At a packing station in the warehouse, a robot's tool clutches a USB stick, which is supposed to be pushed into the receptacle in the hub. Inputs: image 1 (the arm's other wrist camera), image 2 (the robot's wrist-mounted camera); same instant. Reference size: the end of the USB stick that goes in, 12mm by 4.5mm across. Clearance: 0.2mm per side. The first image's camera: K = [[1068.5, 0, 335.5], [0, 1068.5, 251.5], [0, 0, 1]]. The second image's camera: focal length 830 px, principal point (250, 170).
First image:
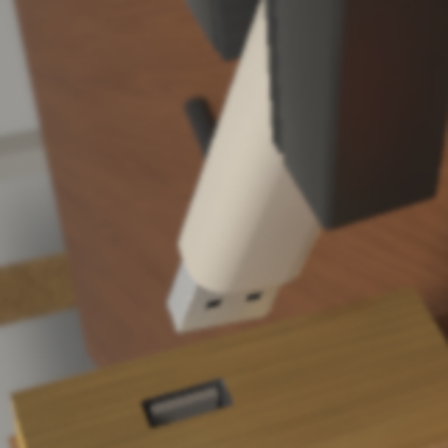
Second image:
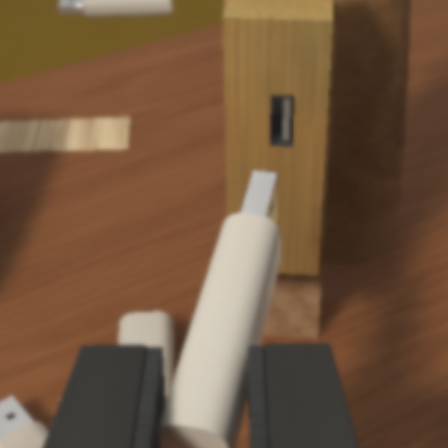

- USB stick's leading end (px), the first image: (217, 309)
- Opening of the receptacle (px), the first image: (187, 402)
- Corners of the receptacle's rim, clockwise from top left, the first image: (139, 400), (222, 377), (234, 404), (149, 429)
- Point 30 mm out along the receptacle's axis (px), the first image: (196, 270)
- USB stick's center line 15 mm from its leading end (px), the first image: (246, 240)
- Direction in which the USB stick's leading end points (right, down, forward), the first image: [-0.31, 0.57, 0.76]
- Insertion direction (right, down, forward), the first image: [-0.14, 0.64, 0.75]
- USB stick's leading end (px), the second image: (265, 195)
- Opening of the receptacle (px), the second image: (281, 121)
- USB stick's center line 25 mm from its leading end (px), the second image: (237, 297)
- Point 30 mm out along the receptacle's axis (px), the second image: (273, 206)
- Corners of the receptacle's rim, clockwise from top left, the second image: (270, 94), (294, 95), (293, 147), (269, 146)
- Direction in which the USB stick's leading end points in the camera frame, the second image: [0.20, -0.65, 0.74]
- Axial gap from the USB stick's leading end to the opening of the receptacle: 23 mm
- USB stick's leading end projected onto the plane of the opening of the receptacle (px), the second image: (272, 131)
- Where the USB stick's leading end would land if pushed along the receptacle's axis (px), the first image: (207, 408)
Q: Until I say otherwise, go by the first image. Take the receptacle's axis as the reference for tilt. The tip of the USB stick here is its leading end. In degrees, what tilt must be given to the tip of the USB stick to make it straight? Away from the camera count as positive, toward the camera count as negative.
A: -3°
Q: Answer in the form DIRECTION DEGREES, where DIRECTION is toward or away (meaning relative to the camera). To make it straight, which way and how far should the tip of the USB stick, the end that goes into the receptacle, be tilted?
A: toward 3
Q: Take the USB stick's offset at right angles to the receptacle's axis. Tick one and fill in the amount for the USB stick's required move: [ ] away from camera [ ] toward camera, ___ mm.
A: Away from camera, 1 mm
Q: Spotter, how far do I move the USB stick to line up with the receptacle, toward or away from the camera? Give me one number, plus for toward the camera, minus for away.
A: -1 mm
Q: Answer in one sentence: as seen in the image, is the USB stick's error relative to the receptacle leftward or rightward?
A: Its error is rightward.
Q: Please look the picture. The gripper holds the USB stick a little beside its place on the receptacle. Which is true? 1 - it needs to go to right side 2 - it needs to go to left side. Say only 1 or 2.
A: 2
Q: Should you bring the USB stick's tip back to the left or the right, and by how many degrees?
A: The right, 10°
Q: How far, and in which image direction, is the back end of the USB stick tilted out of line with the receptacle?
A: 10° to the right
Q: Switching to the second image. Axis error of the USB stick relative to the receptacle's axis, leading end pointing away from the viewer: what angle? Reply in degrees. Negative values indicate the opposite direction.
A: -8
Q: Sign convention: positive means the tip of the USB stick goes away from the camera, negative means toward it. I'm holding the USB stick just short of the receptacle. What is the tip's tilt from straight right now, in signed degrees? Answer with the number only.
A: -8
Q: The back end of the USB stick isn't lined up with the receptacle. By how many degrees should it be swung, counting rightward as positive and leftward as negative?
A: +6°
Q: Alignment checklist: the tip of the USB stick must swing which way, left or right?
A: left
